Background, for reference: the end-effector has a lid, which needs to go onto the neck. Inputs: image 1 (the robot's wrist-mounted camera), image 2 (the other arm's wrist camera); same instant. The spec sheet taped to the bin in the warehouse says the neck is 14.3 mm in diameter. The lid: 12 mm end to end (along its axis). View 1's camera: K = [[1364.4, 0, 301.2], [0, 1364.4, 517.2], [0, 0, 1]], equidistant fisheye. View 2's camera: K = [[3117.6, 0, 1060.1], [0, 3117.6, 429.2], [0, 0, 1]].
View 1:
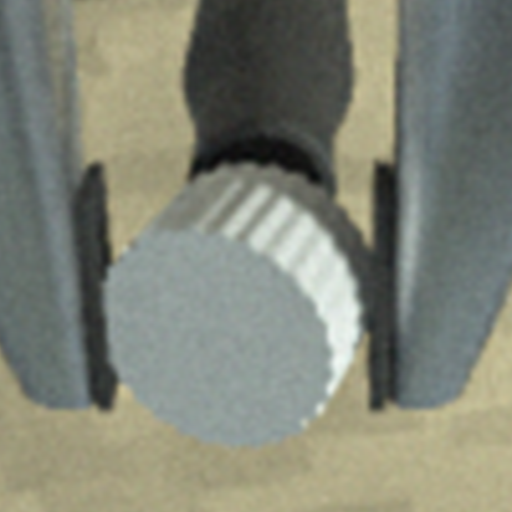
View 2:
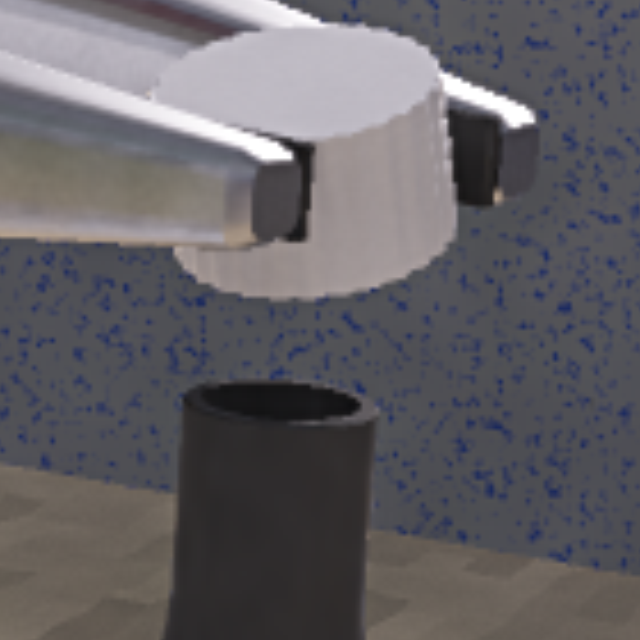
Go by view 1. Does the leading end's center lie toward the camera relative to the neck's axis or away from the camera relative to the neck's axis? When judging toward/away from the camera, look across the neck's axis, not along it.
Away

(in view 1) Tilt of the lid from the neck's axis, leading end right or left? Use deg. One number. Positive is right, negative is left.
+18.9

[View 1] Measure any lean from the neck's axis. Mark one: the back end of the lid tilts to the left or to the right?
left

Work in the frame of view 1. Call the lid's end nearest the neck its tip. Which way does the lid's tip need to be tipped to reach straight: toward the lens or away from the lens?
Away from the lens, by 2.0°.
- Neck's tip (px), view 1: (261, 190)
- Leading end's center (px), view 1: (265, 271)
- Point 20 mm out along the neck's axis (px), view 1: (255, 295)
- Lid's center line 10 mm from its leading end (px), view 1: (223, 329)
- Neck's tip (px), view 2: (281, 400)
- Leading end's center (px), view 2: (317, 233)
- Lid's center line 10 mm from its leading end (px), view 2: (300, 110)
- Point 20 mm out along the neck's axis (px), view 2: (299, 136)
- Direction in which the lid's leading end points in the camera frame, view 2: [0.00, 0.86, 0.52]
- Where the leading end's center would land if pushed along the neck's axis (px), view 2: (305, 403)
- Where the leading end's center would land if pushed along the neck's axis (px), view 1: (268, 206)

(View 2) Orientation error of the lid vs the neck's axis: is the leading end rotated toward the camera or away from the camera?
Away

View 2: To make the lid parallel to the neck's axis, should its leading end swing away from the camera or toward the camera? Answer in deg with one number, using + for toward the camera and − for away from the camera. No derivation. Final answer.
+16.1
